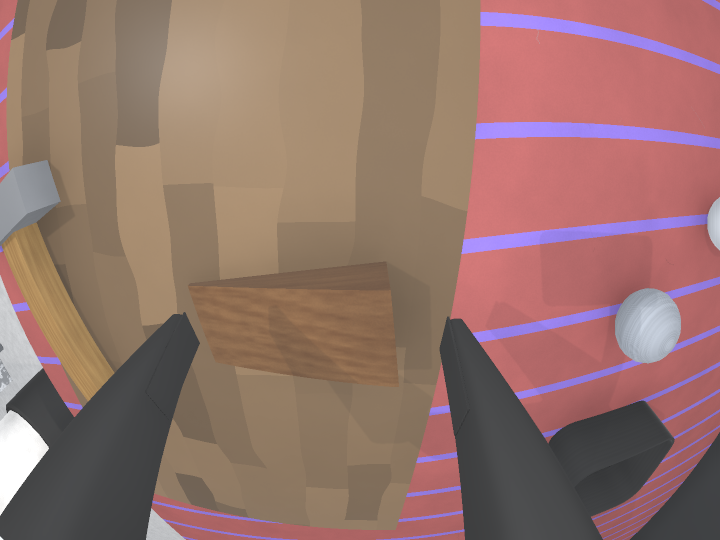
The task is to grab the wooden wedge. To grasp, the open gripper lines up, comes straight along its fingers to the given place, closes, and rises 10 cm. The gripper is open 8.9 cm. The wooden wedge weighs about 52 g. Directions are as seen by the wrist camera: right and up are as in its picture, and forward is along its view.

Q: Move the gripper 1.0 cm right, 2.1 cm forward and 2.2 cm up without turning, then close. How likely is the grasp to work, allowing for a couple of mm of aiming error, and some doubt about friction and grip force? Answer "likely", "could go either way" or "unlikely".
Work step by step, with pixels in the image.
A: Open fingertips: (236, 269) and (456, 269)
Their height above the table: 2.4 cm
Way in: clear.
The fingers overlap it by 0.9 cm from their tips.
They meet a corner or a slope.
That's too steep for friction to hold.
Answer: unlikely

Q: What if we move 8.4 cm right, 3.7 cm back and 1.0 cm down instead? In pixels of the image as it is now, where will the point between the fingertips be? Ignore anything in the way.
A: (602, 381)

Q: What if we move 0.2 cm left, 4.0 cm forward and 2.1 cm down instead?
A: (320, 361)

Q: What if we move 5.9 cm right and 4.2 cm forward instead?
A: (449, 315)
